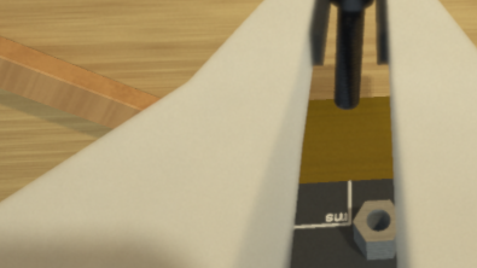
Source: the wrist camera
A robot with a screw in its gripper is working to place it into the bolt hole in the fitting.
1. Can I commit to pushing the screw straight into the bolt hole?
Not yet. Tilt the screw's rear end 5° left, pivoting on its leading end. Shift the screw 6.5 mm right and 2.3 mm away from the camera. Then guide it straight in.

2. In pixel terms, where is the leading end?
(346, 101)

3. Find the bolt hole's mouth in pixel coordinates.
(378, 220)

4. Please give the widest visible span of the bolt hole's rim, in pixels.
25 px

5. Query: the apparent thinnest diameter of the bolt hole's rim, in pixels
22 px

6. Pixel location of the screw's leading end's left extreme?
(333, 101)

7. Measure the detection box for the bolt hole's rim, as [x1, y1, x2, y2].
[366, 209, 390, 231]

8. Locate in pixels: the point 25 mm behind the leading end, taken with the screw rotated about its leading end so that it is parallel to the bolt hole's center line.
(340, 11)

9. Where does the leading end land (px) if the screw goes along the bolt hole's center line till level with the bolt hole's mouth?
(355, 229)
